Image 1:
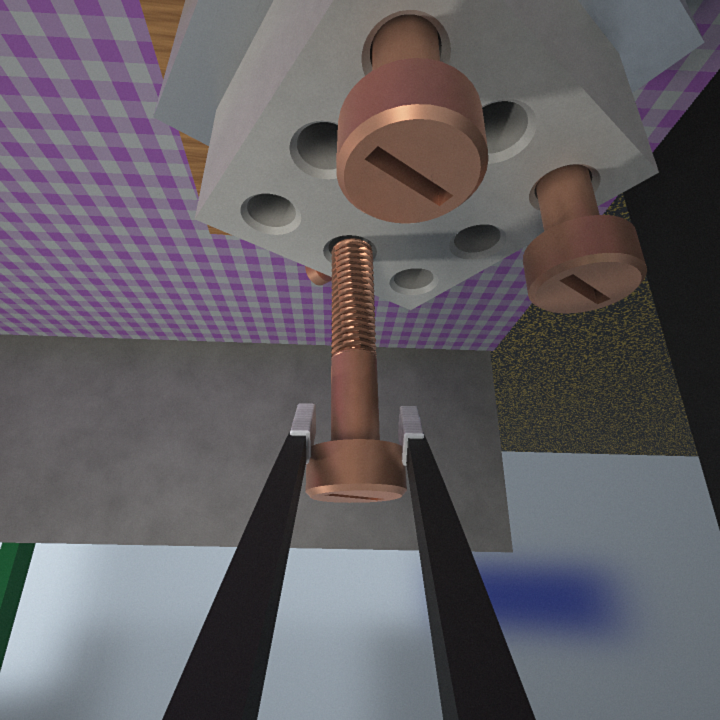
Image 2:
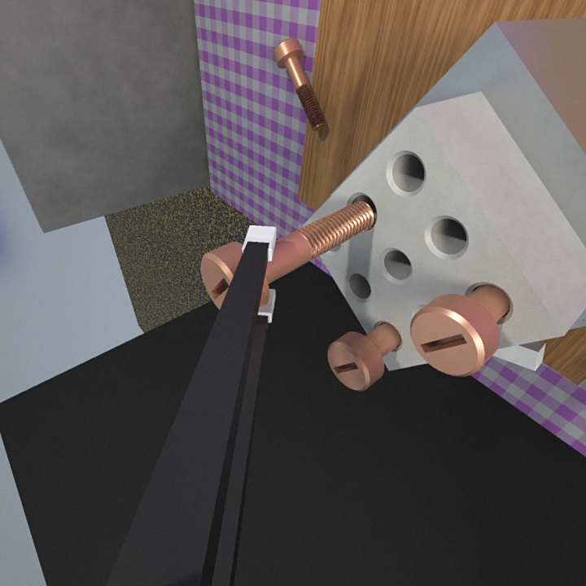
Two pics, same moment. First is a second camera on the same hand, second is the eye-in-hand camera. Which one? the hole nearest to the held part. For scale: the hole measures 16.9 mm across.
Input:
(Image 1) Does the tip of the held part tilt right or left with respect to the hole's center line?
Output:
left
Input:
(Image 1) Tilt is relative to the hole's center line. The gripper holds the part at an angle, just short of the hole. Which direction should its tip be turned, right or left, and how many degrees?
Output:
Right, 2 degrees
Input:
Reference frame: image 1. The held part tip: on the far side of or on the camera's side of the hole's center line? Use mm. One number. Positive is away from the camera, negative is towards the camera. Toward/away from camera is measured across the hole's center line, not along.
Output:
-2
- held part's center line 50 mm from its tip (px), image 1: (354, 371)
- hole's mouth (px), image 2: (361, 212)
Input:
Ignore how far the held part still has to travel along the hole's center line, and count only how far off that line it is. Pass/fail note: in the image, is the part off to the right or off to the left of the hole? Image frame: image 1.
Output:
Off to the right
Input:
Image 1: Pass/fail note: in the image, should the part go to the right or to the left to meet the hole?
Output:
To the left
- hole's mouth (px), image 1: (350, 252)
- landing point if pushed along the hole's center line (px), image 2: (363, 214)
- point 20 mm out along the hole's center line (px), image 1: (348, 297)
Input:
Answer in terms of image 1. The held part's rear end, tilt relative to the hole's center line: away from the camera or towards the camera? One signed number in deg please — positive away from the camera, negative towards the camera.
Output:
-1
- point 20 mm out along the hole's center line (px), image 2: (335, 223)
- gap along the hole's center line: 0 mm
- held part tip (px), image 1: (352, 250)
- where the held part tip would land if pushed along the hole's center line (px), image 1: (352, 249)
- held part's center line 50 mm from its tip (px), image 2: (293, 250)
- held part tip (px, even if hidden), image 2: (362, 214)
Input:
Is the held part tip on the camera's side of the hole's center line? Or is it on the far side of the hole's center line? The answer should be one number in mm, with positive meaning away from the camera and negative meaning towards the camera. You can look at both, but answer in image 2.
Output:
-1
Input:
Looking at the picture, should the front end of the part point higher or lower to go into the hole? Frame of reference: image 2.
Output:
lower
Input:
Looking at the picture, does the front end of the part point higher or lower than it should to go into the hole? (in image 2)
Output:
higher
